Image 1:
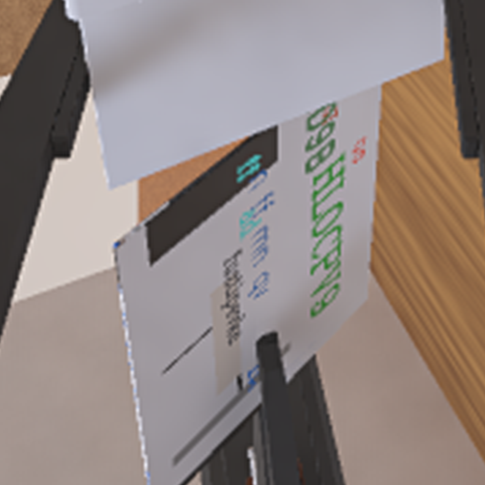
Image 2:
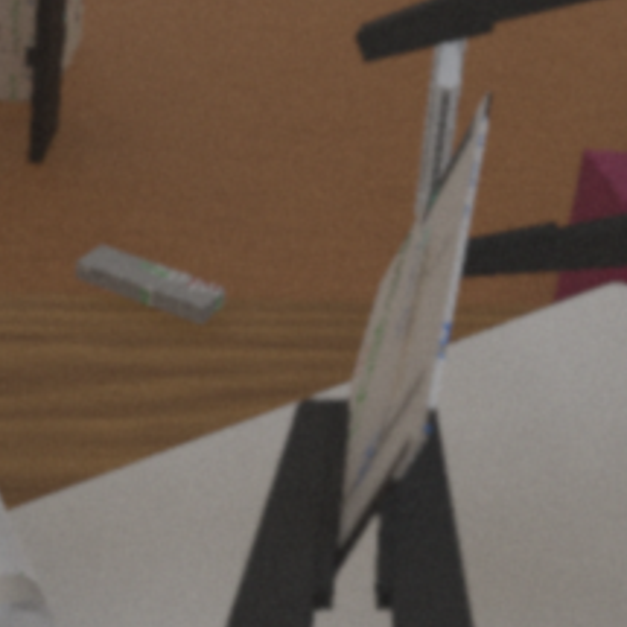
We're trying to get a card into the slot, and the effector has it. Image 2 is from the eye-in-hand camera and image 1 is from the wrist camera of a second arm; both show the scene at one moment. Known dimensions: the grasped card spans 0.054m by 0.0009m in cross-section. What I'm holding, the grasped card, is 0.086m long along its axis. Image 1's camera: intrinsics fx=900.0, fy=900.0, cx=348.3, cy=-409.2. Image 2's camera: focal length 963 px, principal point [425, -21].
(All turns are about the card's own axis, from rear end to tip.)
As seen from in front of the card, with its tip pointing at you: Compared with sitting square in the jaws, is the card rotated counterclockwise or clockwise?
counterclockwise
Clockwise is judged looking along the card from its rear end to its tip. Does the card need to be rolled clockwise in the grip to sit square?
no
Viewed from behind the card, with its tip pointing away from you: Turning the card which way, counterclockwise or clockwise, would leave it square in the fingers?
counterclockwise
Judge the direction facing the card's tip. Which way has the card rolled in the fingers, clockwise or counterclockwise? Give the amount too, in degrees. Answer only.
25.7° counterclockwise
